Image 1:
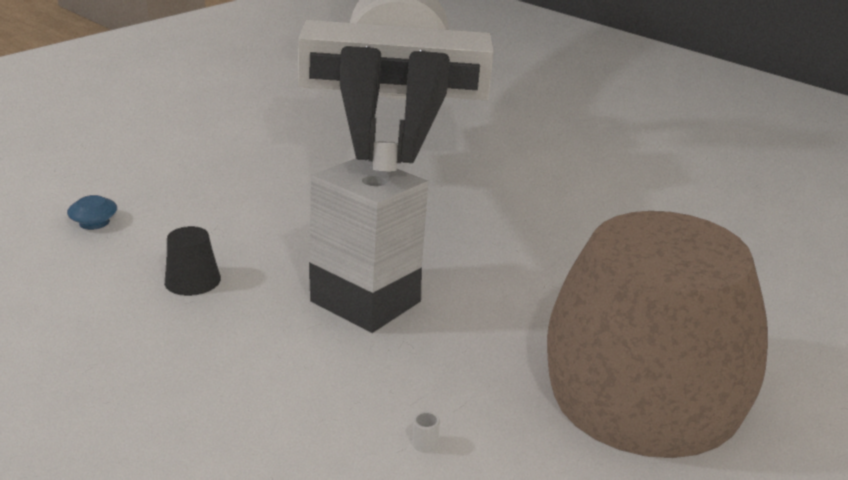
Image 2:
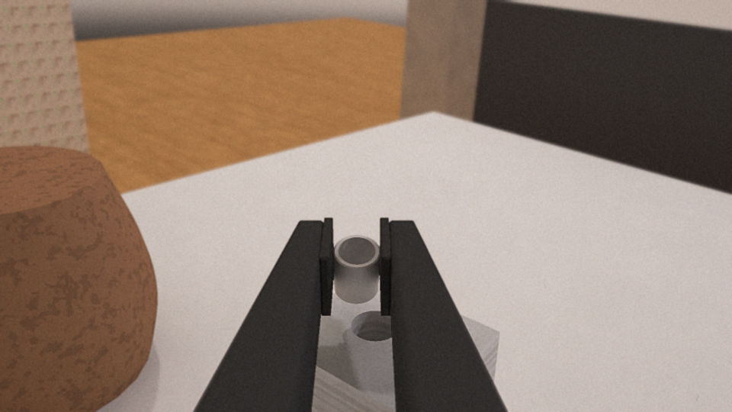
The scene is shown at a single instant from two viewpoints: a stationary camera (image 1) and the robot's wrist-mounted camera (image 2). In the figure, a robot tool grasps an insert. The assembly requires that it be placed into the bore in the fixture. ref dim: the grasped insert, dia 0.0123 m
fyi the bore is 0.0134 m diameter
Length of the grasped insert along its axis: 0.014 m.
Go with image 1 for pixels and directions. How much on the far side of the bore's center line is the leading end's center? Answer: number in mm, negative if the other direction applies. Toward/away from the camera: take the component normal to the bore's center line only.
-5.6
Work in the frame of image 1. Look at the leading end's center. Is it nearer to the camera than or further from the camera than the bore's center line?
Nearer
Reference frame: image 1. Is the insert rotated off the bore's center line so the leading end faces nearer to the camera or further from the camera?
Nearer
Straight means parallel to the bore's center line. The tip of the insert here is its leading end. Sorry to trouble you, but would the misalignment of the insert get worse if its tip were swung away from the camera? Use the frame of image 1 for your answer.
No
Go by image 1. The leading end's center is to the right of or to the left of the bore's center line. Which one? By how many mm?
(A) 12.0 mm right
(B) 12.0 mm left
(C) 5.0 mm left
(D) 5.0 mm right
D
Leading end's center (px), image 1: (384, 169)
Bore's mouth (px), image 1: (374, 181)
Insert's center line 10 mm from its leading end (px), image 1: (385, 150)
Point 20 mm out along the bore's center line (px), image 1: (376, 145)
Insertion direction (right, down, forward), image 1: [-0.07, 0.89, 0.45]
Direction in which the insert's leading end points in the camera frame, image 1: [-0.05, 0.98, 0.19]
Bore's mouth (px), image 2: (375, 325)
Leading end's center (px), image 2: (356, 286)
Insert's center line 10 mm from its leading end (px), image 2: (356, 261)
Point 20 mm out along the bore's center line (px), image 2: (375, 263)
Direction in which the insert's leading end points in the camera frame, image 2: [-0.02, 0.73, 0.68]
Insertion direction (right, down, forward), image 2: [0.00, 0.89, 0.46]
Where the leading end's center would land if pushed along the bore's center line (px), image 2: (356, 313)
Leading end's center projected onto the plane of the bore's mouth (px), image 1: (383, 185)
